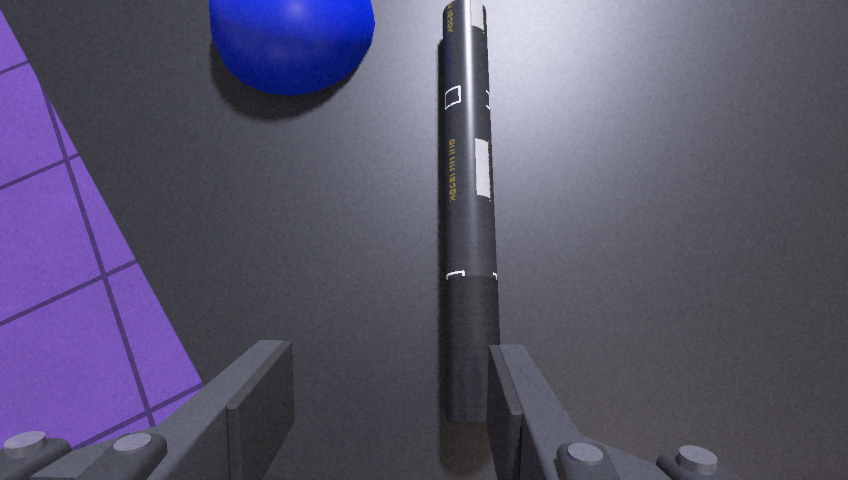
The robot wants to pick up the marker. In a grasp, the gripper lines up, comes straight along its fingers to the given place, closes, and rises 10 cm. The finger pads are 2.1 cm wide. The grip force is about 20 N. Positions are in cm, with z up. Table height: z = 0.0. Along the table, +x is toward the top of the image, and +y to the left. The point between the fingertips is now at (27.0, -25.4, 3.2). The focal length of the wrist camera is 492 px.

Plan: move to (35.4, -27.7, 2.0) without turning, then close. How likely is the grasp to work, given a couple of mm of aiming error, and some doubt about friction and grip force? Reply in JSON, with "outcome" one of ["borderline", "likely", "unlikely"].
{"outcome": "unlikely"}

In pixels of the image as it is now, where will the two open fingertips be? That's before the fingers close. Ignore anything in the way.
(397, 106) and (546, 108)
